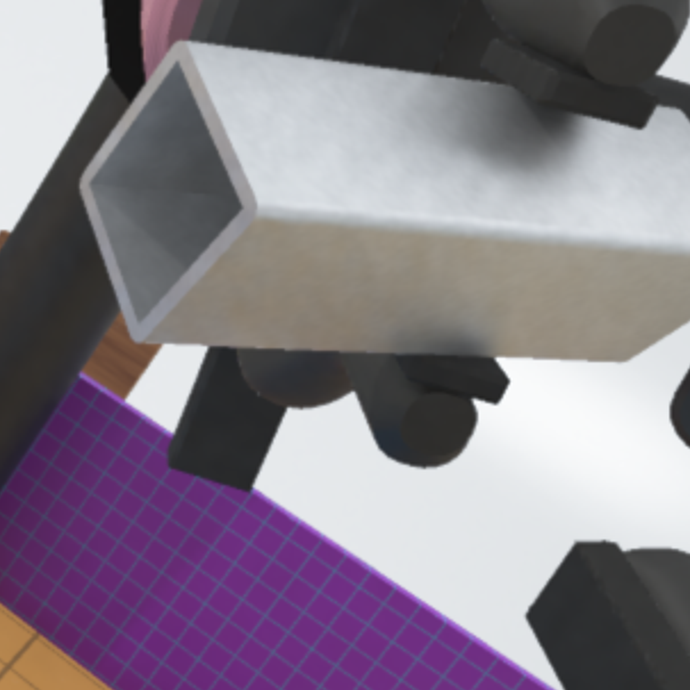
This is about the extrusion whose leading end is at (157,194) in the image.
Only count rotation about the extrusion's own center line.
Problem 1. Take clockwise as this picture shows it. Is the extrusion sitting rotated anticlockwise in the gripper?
No
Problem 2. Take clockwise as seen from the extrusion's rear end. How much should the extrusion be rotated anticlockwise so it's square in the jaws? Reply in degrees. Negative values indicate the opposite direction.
-28.6
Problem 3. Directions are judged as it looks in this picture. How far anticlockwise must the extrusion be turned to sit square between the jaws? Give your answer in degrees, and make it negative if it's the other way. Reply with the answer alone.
28.6
